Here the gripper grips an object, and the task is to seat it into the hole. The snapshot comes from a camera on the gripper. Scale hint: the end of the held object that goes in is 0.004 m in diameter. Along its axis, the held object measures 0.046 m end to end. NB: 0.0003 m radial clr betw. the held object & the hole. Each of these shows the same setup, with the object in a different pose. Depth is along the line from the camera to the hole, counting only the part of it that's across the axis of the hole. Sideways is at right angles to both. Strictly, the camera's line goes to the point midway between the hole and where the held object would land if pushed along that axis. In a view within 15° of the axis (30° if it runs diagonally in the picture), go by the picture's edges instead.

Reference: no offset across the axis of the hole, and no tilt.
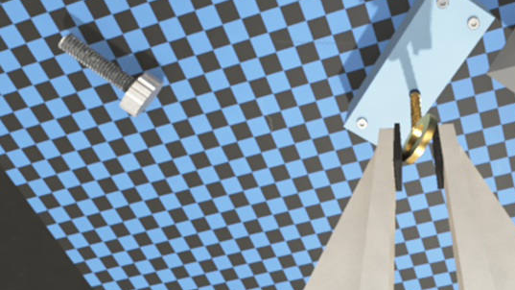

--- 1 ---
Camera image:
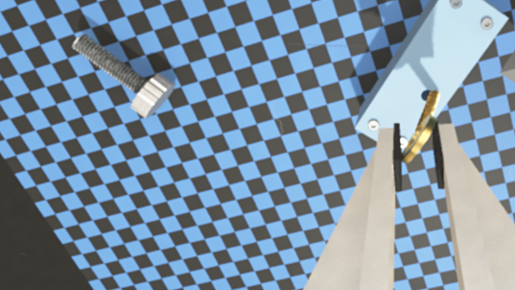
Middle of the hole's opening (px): (427, 95)

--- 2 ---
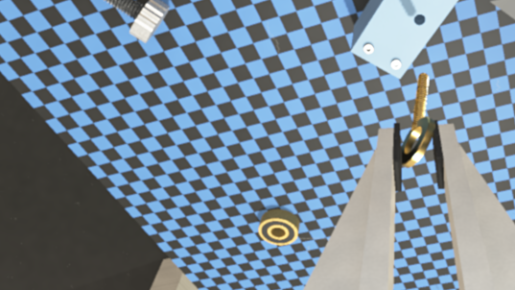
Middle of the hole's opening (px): (419, 19)

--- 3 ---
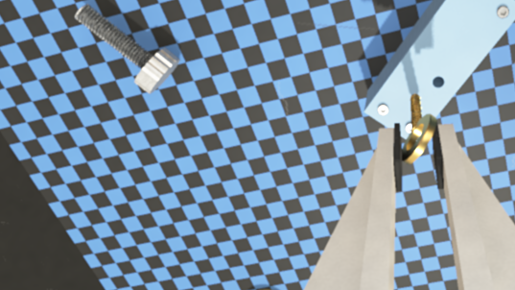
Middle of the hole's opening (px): (438, 82)

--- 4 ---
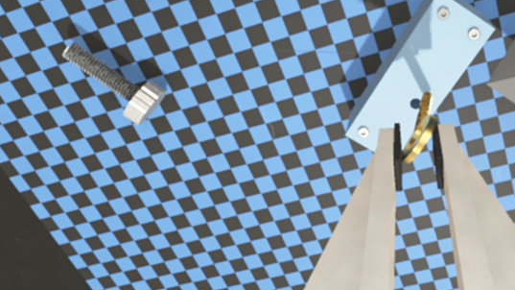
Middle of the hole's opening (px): (415, 103)

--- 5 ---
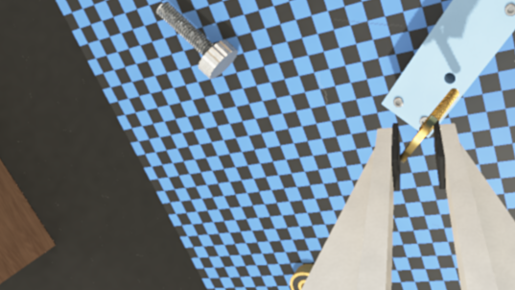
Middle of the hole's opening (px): (449, 78)

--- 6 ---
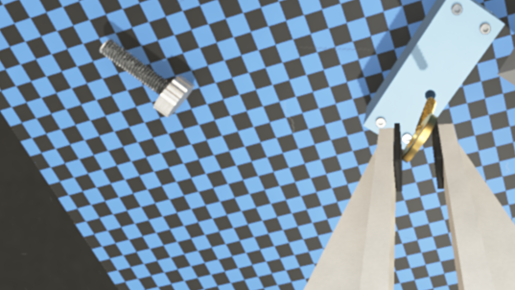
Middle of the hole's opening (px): (430, 95)

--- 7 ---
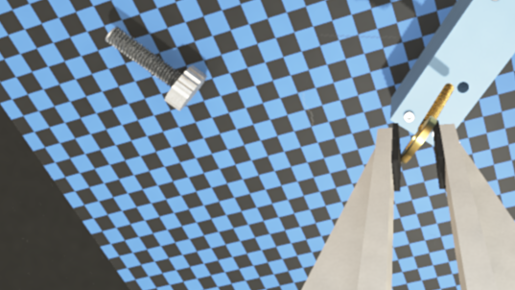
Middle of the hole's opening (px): (463, 87)
